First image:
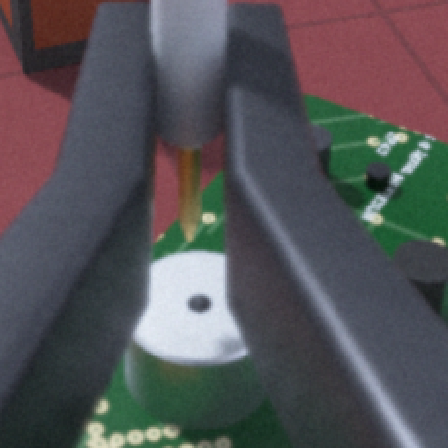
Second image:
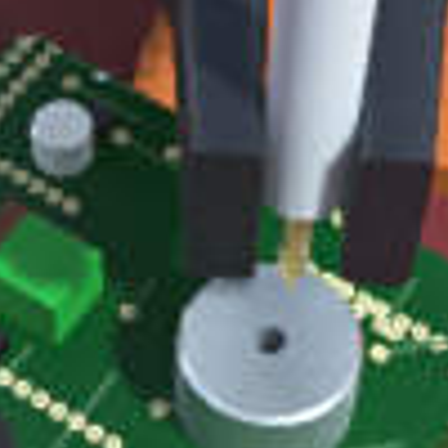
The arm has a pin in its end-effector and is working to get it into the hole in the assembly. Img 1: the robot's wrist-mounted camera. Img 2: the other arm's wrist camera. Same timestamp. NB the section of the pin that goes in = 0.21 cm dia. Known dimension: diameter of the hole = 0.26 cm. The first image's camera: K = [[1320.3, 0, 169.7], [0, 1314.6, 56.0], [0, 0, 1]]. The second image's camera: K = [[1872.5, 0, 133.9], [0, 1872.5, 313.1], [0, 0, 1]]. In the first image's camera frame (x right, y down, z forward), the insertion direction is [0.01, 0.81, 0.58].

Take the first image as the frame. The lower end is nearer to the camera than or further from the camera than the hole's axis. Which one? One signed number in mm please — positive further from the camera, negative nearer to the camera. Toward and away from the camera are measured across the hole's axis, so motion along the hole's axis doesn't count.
+0.1
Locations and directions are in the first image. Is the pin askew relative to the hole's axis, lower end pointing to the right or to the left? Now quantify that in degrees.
0 degrees
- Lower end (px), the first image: [189, 240]
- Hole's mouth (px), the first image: [199, 303]
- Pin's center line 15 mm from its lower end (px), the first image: [189, 117]
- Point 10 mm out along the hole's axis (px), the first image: [200, 229]
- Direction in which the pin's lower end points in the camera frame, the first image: [0.01, 0.81, 0.58]
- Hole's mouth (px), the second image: [270, 340]
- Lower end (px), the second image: [289, 287]
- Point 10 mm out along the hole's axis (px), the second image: [277, 275]
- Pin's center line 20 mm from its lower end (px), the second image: [308, 136]
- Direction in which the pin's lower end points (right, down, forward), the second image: [0.01, 0.51, 0.86]
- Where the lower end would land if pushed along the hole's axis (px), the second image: [283, 341]
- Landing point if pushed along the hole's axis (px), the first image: [189, 302]
